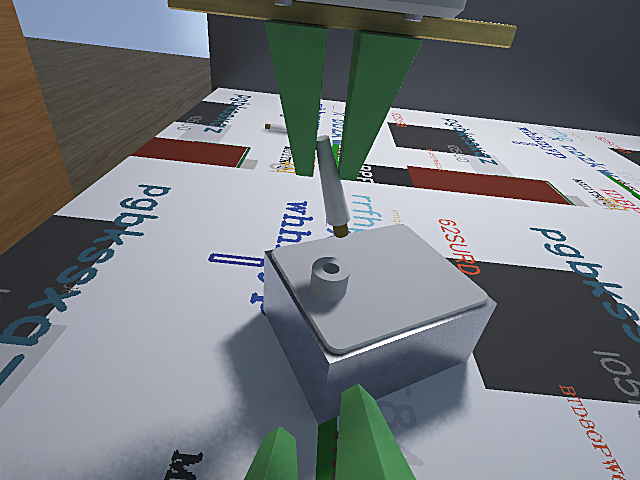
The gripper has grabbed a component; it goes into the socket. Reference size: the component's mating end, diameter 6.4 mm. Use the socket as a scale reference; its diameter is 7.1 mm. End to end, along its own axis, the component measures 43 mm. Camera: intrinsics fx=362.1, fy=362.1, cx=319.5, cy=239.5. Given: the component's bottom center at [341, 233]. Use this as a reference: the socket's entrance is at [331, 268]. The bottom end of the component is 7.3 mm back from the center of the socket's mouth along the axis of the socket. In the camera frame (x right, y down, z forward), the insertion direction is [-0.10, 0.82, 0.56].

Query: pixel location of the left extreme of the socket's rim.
[322, 267]
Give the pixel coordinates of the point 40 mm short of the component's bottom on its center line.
[323, 146]
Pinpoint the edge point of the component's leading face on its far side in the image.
[342, 229]
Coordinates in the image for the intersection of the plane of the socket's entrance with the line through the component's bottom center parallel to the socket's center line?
[339, 247]
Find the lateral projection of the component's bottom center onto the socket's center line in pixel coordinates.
[333, 254]
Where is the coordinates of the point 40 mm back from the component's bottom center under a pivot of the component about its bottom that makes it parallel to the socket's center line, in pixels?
[356, 144]
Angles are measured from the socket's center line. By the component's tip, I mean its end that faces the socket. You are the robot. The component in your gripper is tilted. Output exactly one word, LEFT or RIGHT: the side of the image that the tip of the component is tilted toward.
RIGHT
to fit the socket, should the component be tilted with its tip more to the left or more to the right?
left
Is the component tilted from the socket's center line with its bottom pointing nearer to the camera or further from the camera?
further
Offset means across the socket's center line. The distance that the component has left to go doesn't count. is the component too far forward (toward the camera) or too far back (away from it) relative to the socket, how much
too far back, 15.8 mm
